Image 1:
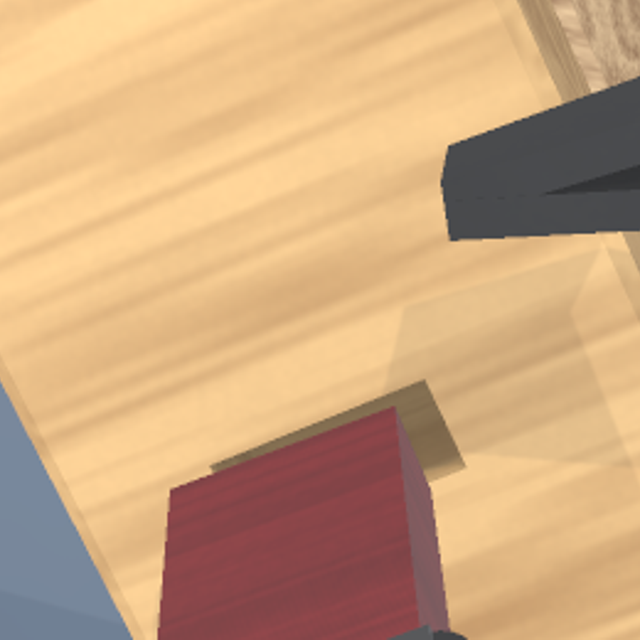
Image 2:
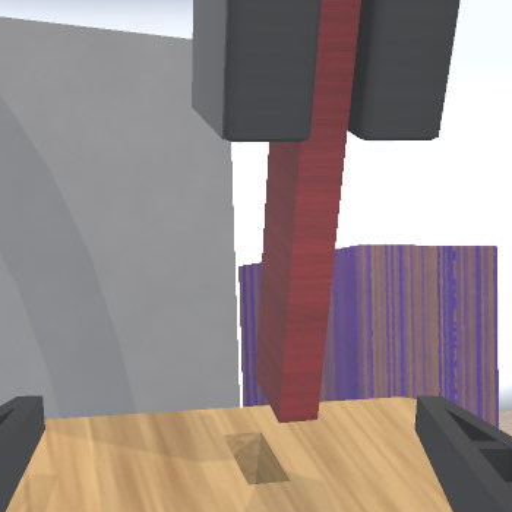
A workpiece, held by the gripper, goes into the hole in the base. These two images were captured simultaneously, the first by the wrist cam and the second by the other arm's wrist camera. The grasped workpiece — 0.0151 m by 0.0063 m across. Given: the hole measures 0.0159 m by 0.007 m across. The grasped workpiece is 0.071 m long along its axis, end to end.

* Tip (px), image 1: [300, 488]
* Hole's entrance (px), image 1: [337, 466]
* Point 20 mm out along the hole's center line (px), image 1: [329, 622]
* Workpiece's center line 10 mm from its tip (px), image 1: [302, 572]
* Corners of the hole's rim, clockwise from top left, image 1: [209, 465], [424, 378], [467, 467], [253, 552]
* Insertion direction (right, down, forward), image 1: [0.05, -0.22, 0.97]
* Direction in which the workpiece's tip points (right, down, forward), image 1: [0.00, -0.25, 0.97]
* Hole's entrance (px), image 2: [254, 456]
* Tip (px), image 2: [284, 398]
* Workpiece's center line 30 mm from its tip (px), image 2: [299, 218]
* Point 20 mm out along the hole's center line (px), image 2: [265, 346]
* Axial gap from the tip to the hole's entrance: 11 mm
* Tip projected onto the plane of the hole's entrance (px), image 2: [278, 453]
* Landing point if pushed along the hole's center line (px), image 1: [306, 414]
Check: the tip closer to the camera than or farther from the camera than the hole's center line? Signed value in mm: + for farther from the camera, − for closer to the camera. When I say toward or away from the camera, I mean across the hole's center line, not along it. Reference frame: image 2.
2
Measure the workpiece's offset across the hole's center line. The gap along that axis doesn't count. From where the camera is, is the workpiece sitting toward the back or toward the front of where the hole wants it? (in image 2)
back
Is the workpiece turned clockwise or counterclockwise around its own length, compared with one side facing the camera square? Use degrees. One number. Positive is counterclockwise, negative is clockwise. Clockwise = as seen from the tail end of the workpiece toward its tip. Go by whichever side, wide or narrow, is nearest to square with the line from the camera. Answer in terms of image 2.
18
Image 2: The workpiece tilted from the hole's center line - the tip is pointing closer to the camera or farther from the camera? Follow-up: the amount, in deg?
Farther, 3°
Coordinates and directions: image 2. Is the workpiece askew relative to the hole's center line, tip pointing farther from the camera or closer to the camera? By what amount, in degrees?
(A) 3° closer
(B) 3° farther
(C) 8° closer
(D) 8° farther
B
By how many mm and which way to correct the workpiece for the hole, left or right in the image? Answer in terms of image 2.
4 mm left
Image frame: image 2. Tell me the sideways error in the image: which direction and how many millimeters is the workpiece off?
Right, 4 mm
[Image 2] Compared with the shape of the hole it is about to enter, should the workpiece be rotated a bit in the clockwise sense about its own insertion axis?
No
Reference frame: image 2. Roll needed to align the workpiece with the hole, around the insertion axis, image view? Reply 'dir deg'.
ccw 3
